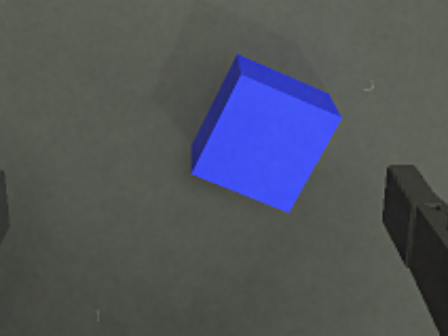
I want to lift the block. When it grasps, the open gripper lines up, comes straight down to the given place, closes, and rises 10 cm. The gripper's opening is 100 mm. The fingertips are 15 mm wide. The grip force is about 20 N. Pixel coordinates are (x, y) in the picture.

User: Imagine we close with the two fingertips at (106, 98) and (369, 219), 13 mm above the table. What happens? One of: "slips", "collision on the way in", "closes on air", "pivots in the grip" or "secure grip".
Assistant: secure grip
